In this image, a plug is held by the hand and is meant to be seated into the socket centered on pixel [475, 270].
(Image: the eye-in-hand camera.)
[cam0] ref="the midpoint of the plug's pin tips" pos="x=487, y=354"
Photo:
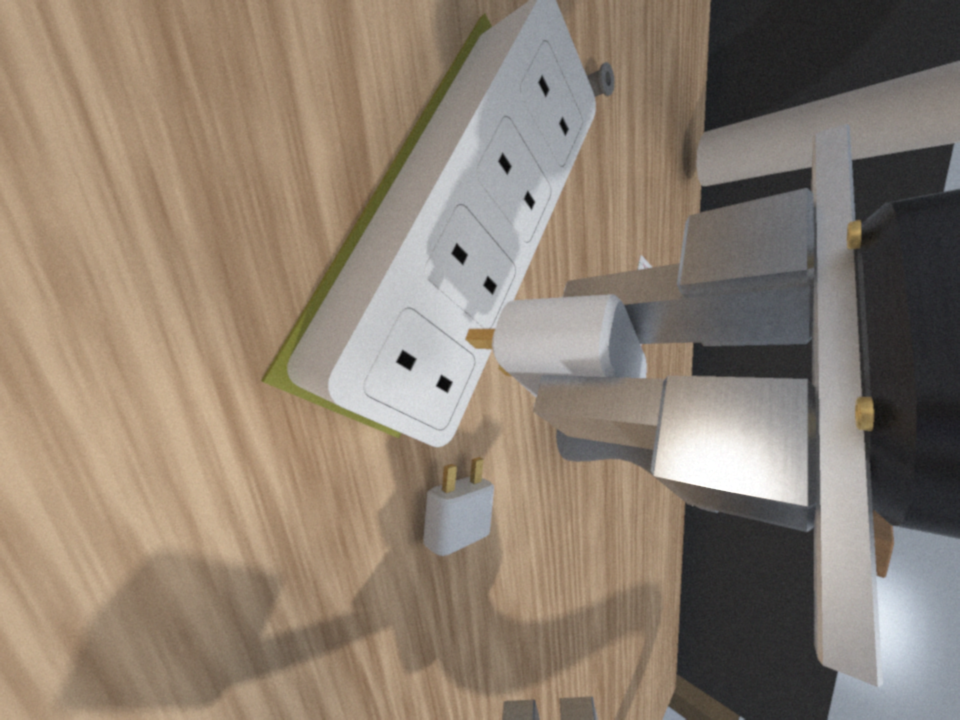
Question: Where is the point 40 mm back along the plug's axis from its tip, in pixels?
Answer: x=603, y=359
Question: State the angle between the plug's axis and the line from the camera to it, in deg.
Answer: 55°
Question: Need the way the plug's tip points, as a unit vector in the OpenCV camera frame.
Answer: [-0.80, -0.04, 0.59]
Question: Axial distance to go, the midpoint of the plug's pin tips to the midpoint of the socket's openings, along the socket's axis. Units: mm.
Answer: 29.2 mm
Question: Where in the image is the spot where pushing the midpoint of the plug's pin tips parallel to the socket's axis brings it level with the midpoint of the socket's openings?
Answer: x=435, y=346
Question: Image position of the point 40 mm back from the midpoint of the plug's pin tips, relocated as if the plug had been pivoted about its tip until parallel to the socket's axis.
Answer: x=593, y=370
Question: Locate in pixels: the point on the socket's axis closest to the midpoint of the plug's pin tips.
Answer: x=529, y=266
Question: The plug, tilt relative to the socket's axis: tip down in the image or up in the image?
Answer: down
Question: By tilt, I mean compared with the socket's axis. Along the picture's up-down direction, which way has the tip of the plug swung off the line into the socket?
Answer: Downward
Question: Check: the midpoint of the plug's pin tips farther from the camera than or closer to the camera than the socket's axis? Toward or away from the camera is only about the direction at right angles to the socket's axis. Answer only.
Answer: closer
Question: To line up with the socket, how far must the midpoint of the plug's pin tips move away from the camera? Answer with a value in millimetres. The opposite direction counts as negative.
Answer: 21.4
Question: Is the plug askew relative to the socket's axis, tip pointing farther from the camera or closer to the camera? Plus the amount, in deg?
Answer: closer, 9°
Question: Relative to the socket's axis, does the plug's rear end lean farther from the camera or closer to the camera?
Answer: farther
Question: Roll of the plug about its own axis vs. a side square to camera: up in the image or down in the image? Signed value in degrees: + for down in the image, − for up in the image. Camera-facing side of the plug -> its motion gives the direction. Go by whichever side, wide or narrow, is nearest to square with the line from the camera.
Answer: -26
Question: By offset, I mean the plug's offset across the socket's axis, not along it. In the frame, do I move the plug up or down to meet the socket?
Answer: up
